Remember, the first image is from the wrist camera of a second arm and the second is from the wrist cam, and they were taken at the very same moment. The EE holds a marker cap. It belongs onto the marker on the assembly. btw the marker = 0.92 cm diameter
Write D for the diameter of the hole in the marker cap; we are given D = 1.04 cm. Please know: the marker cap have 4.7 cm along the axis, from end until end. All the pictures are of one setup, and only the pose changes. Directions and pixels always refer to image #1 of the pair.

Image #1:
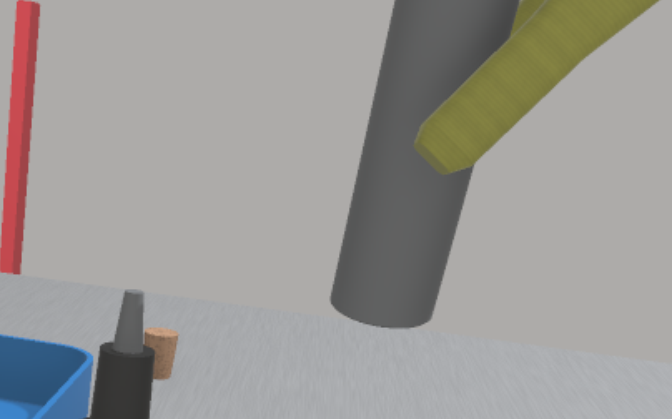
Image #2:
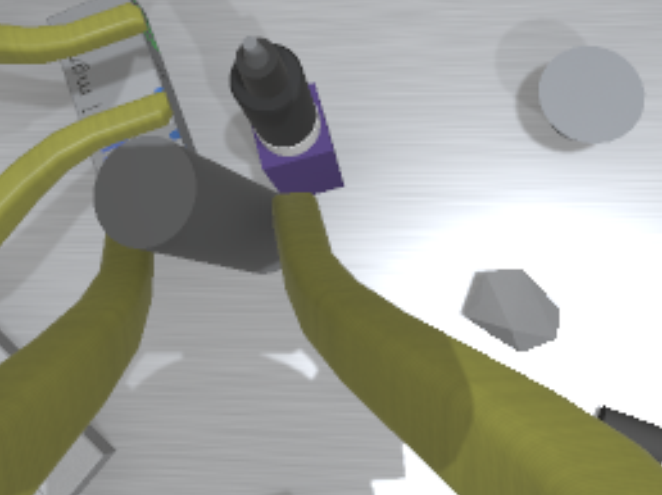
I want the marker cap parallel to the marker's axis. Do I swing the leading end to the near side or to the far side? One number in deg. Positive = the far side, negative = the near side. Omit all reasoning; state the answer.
-10.4
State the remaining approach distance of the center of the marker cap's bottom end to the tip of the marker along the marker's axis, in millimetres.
1.6 mm

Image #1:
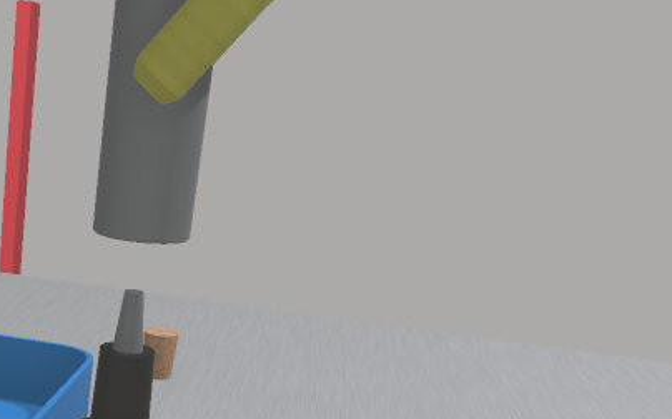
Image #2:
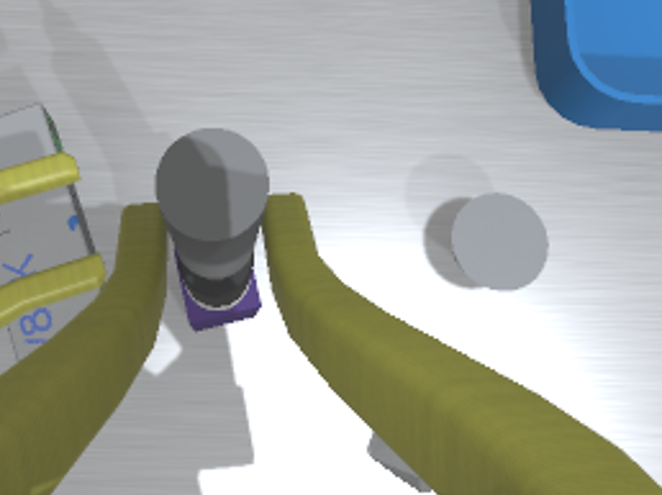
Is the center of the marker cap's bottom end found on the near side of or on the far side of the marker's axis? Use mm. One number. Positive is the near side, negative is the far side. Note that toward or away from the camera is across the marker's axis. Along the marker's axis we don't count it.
0.0
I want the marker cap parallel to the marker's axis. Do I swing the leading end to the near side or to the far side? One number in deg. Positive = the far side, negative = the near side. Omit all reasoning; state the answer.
0.0
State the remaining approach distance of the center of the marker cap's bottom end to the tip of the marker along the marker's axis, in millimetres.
8.2 mm

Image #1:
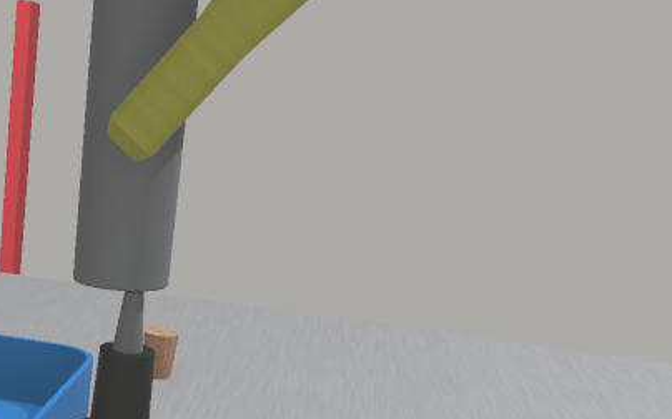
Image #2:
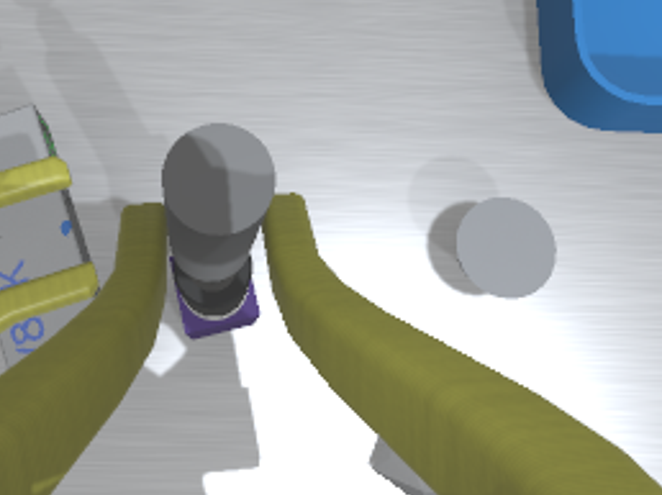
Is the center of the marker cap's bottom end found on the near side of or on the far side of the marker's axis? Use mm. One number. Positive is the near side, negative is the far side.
-0.1
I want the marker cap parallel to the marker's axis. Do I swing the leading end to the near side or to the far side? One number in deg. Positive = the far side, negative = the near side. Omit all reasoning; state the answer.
2.0
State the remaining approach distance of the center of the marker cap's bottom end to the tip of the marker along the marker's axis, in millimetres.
1.0 mm

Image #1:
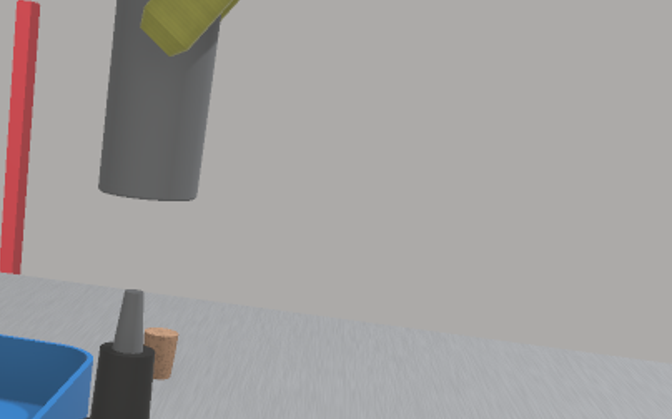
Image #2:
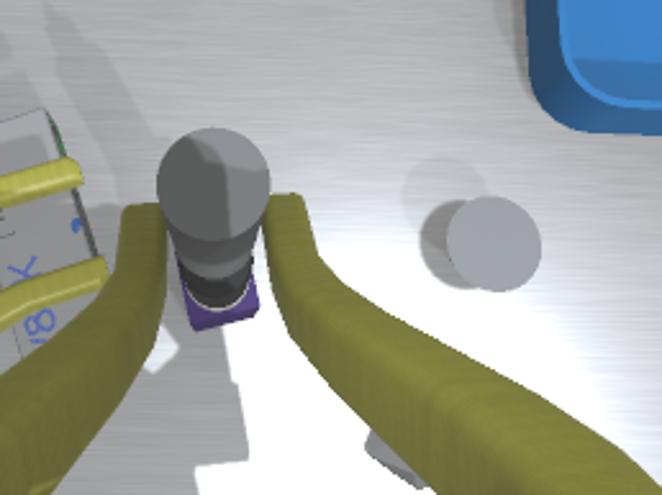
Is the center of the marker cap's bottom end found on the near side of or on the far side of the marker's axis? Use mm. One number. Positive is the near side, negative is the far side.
0.1
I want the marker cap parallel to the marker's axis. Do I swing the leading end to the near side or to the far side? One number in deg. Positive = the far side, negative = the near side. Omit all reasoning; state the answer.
0.4
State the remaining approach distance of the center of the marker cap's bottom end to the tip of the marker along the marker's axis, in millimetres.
14.0 mm

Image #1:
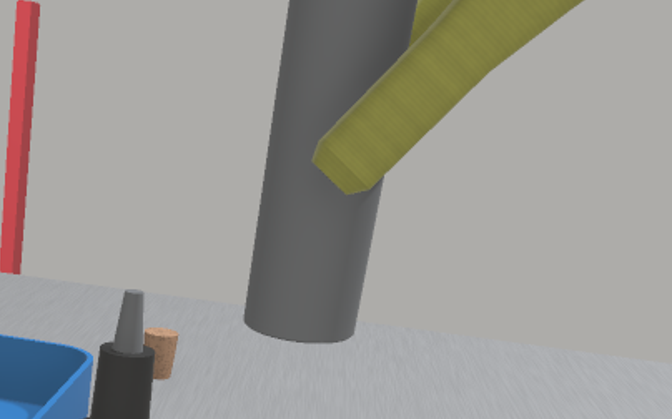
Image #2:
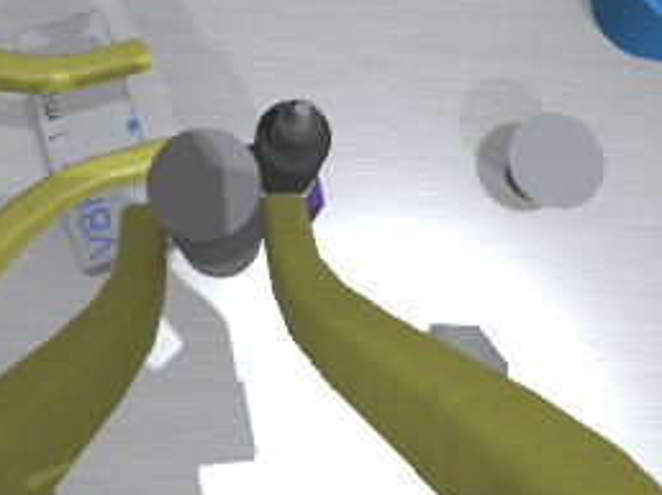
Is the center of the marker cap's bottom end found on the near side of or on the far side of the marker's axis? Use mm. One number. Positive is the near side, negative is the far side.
15.0
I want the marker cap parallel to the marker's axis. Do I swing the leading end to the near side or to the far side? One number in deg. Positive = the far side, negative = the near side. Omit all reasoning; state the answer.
-2.5
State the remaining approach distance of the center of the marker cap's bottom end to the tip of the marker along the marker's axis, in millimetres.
1.1 mm
